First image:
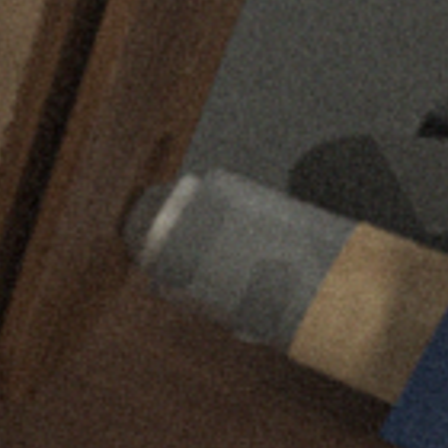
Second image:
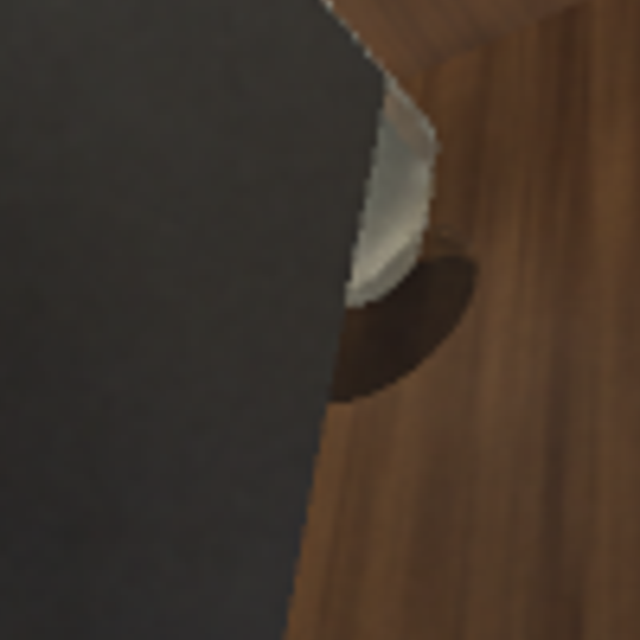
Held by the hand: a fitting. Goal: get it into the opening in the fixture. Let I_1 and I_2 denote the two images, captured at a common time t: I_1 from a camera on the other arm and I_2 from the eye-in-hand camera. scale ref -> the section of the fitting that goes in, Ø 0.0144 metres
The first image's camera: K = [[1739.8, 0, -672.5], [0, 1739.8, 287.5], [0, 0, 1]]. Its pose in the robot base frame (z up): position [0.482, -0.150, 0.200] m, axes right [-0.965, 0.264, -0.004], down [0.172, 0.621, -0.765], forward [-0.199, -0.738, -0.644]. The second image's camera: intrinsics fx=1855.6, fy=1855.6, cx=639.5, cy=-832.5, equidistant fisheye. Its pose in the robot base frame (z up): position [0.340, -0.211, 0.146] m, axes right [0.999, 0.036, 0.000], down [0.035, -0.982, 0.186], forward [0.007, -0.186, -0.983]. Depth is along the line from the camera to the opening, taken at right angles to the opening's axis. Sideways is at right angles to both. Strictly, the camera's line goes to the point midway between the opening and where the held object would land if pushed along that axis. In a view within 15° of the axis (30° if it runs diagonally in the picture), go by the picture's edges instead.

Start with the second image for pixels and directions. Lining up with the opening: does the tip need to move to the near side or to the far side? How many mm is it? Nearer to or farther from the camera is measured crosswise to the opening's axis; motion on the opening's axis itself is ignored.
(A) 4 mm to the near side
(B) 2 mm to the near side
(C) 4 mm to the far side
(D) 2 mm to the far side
A

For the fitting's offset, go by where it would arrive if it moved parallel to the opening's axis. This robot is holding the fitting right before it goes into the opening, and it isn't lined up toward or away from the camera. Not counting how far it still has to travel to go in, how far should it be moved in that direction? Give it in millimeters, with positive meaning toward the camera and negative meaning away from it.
+4 mm
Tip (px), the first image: (136, 213)
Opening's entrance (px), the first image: (144, 186)
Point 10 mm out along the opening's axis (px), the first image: (218, 216)
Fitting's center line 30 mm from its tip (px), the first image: (366, 308)
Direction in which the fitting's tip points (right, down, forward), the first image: [-0.74, -0.43, 0.51]
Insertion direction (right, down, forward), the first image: [-0.74, -0.43, 0.51]
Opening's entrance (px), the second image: (375, 311)
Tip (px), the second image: (374, 264)
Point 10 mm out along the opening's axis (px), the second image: (283, 215)
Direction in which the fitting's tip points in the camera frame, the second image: [0.51, 0.84, 0.16]
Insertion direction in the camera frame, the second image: [0.51, 0.84, 0.16]
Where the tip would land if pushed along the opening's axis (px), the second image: (375, 265)
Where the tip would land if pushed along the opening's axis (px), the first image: (135, 212)
